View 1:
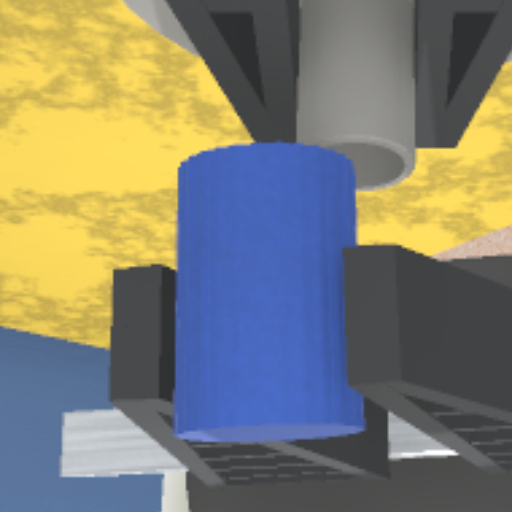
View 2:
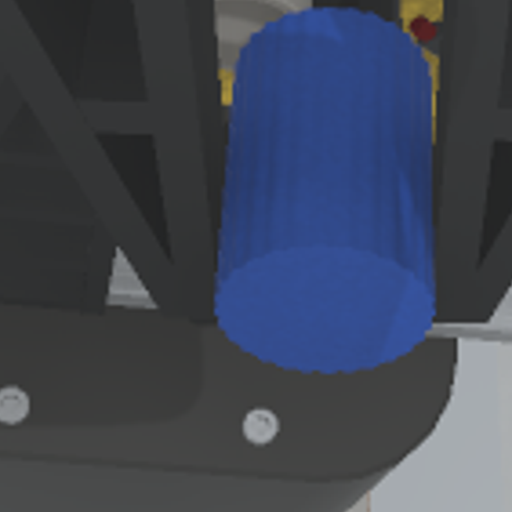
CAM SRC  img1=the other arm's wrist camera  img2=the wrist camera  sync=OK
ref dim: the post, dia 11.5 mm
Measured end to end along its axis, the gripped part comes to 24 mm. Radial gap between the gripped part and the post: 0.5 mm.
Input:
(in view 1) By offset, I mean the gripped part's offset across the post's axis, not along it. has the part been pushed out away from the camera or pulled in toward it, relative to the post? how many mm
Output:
pulled in toward the camera, 1.9 mm
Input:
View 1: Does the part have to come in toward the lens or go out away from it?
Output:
out
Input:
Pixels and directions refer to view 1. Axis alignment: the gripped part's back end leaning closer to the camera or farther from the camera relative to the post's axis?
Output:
farther
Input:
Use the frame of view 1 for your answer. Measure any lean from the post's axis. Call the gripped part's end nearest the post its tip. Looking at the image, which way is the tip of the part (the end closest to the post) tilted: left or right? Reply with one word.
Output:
left
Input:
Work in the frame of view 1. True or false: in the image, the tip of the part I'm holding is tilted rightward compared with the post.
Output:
False
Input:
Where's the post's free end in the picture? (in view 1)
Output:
[355, 166]
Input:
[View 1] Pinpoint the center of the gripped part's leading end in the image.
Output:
[266, 170]
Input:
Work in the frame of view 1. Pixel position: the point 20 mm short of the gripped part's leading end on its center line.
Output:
[269, 389]
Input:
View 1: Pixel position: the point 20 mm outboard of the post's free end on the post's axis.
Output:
[353, 370]
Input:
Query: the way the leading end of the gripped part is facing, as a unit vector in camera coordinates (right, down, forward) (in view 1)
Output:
[-0.04, -0.94, 0.33]
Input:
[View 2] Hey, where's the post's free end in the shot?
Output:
[239, 33]
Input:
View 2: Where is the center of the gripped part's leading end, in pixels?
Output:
[332, 79]
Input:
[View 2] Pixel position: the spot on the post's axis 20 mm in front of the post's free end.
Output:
[228, 252]
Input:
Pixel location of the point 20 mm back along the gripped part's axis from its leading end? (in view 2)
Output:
[326, 271]
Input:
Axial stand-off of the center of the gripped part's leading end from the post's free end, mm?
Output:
1.6 mm
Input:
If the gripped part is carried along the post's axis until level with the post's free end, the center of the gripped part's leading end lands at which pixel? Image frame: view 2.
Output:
[333, 62]
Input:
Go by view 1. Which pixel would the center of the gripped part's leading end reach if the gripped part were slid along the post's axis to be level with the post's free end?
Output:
[267, 154]
